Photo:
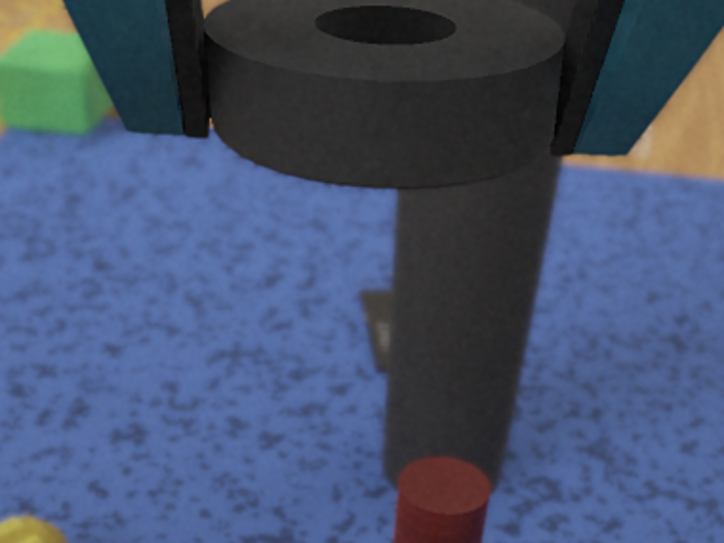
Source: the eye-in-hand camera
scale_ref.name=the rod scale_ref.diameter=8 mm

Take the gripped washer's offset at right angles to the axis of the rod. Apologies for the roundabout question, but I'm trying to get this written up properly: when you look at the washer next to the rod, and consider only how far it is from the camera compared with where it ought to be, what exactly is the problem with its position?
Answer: It's too close to the camera
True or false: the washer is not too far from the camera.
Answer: True
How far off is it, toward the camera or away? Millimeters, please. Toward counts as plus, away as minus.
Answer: +1.0 mm
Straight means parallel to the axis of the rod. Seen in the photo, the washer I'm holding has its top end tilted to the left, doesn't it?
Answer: Yes
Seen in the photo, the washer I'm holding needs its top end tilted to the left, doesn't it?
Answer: No
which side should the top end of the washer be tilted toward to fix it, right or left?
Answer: right
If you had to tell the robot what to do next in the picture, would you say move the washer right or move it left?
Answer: I'd say move it right.
